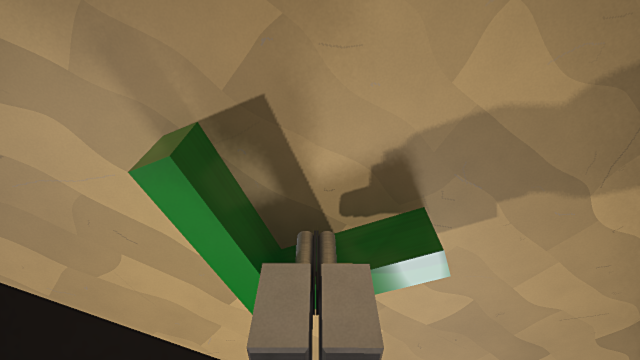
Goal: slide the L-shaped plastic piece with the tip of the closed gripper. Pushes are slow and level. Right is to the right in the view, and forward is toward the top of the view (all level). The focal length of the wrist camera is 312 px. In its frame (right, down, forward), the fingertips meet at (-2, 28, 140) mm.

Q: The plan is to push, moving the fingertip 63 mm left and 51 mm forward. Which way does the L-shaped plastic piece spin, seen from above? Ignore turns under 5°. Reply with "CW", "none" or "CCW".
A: CCW

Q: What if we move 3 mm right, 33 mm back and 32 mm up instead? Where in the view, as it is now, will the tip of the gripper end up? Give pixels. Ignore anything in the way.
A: (322, 354)

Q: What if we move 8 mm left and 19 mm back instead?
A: (299, 271)

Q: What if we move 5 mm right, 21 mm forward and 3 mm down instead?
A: (328, 201)

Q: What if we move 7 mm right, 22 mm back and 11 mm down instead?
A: (330, 258)

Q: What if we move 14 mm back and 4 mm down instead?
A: (316, 257)

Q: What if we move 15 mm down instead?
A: (316, 221)
